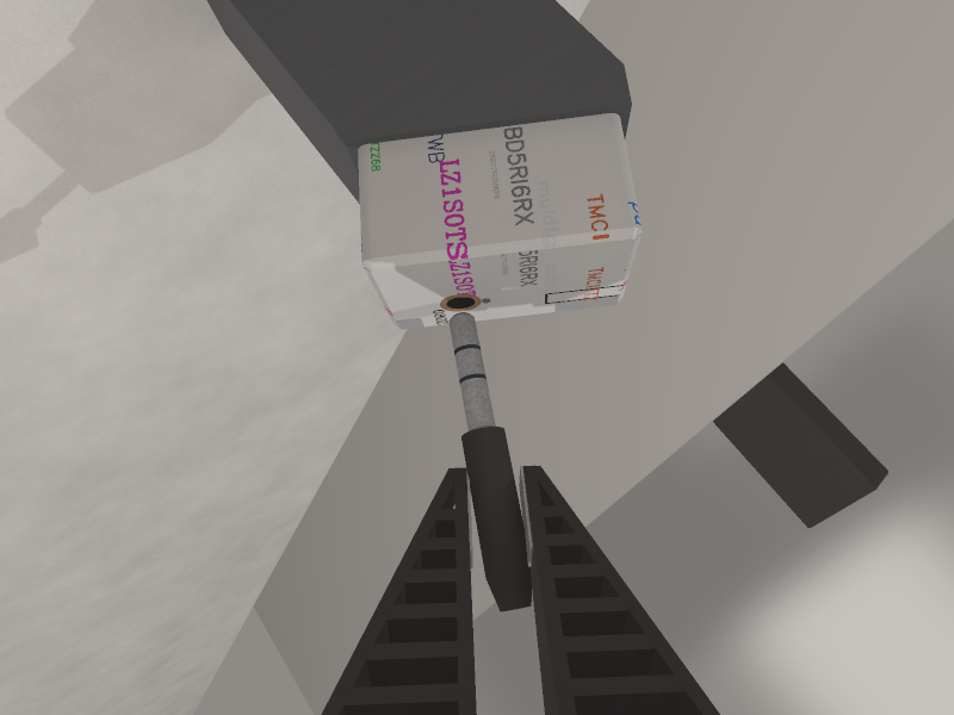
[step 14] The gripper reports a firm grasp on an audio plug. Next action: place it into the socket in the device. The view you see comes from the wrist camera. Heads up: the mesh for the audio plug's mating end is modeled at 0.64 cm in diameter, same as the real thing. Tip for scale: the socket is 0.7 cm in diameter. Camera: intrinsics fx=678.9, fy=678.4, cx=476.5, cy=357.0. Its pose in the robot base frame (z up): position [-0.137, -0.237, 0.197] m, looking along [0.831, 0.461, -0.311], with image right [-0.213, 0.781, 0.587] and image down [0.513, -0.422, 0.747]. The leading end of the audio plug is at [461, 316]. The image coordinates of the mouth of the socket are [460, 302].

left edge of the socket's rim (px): [446, 304]
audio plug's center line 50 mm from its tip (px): [499, 521]
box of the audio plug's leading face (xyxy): [452, 312, 470, 320]
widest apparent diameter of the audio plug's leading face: 18 px
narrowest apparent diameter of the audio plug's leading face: 8 px
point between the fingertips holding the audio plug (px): [494, 476]
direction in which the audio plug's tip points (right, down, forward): [-0.17, -0.91, 0.38]
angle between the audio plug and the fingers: 29 degrees
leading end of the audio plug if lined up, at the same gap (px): [461, 316]
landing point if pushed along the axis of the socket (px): [459, 303]

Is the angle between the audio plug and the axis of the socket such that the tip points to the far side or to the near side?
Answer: far side

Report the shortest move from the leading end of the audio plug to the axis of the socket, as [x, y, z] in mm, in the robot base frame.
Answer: [0.0, 0.2, 0.1]

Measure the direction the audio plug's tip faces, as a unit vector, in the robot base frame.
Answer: [-0.12, 0.42, -0.90]

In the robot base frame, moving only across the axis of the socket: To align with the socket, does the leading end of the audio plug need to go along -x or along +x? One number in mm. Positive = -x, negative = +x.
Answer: 0.0

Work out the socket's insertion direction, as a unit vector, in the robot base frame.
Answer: [-0.19, 0.48, -0.86]

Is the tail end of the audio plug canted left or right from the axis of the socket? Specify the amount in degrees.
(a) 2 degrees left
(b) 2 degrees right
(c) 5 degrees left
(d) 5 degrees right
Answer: d

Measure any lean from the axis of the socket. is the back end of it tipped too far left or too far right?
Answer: right
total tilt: 6 degrees
